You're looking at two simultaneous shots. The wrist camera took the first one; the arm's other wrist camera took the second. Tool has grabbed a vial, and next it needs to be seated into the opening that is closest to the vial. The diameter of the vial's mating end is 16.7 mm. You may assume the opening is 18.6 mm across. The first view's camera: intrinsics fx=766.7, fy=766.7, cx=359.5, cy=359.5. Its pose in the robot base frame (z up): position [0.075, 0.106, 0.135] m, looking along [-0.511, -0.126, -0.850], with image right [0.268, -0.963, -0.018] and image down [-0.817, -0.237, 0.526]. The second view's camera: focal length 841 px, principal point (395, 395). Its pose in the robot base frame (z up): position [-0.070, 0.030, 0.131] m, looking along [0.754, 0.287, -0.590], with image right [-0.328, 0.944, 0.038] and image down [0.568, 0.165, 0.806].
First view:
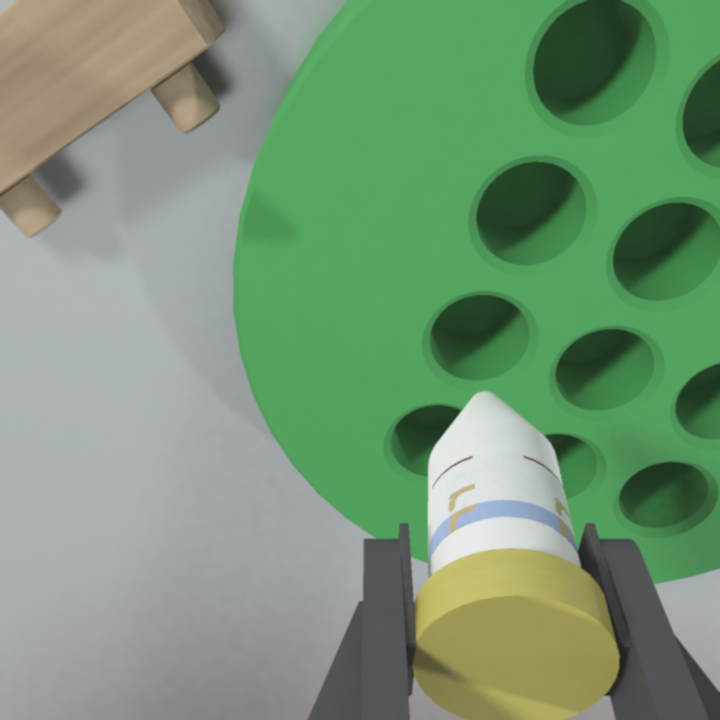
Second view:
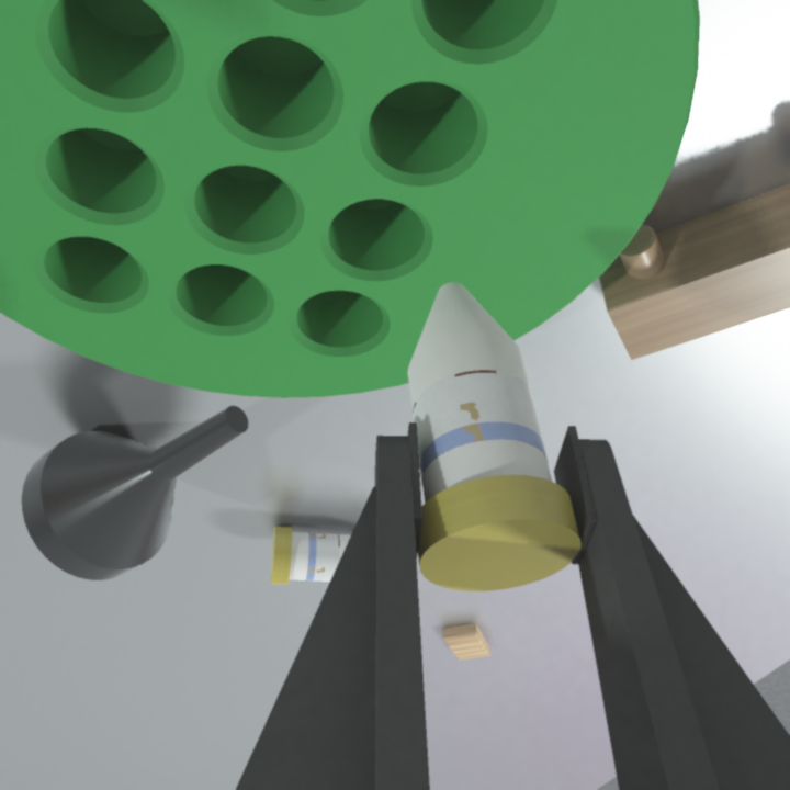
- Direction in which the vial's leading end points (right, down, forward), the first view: [0.07, -0.53, 0.85]

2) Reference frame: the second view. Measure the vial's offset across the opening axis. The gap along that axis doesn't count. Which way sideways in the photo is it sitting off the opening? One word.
right

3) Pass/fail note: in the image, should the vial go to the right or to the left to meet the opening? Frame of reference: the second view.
To the left
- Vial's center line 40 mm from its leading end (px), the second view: (493, 522)
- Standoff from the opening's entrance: 29.3 mm
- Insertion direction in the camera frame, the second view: [-0.04, -0.81, 0.59]

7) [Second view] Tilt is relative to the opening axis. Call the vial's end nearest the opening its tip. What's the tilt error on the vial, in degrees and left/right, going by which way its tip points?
3° left

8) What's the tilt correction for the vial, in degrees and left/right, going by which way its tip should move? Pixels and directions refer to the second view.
3° right
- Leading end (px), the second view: (451, 291)
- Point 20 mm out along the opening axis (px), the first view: (494, 405)
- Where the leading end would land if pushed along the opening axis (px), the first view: (465, 309)
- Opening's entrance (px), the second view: (423, 135)
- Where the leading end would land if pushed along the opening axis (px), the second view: (438, 169)
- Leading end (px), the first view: (484, 403)

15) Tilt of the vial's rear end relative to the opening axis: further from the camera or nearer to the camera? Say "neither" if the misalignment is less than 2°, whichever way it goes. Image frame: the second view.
neither
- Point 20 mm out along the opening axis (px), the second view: (431, 216)
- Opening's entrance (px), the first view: (480, 343)

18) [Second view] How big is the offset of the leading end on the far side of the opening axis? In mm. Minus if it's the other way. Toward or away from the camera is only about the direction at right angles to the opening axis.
+7.4

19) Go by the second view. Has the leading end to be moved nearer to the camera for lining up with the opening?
Yes
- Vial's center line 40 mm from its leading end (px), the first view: (509, 624)
